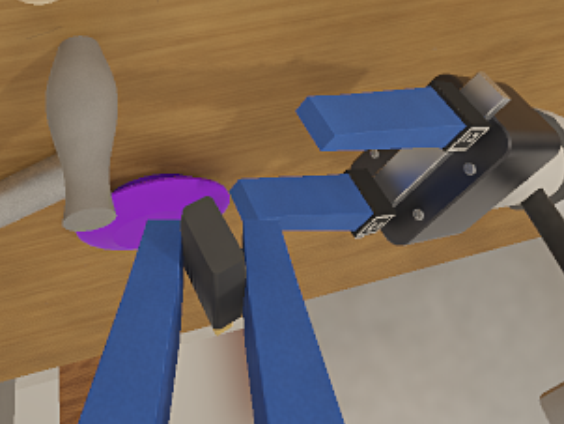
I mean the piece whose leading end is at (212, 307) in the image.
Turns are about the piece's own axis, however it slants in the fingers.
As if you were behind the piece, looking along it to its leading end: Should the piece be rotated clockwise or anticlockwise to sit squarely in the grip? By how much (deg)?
28° clockwise

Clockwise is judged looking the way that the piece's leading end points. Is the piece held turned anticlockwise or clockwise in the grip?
anticlockwise

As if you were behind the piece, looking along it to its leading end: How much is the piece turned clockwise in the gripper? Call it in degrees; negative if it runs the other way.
-28
